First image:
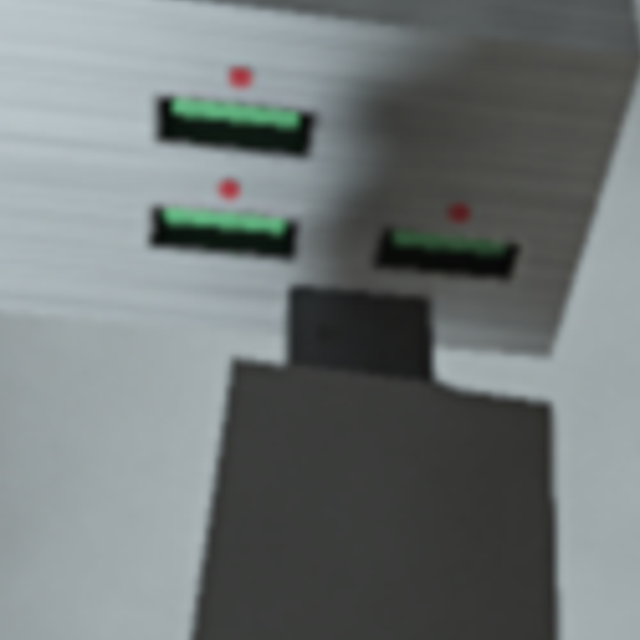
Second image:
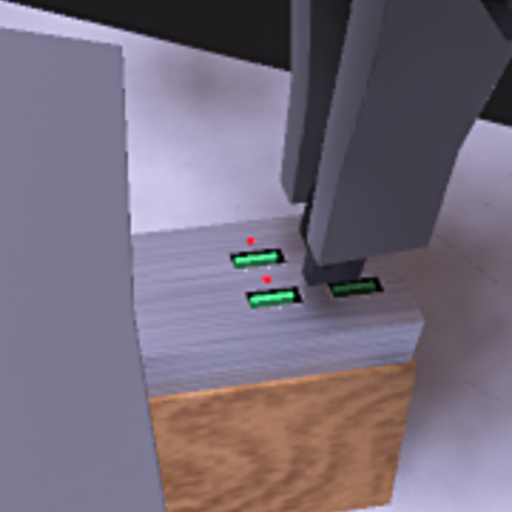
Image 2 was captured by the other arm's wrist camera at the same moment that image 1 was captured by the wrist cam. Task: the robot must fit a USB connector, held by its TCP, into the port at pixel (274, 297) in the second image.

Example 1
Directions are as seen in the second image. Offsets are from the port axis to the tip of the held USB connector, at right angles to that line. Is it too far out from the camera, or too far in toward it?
Too far out from the camera, 4.8 mm.
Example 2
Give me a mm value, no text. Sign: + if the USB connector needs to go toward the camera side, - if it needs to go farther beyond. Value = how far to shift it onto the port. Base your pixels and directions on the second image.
4.8
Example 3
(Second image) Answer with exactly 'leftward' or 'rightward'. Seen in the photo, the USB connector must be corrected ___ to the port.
leftward
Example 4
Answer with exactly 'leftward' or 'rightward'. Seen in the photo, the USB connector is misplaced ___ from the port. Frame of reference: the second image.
rightward
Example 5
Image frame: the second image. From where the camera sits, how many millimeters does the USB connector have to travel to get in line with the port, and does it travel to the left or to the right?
10.3 mm, to the left
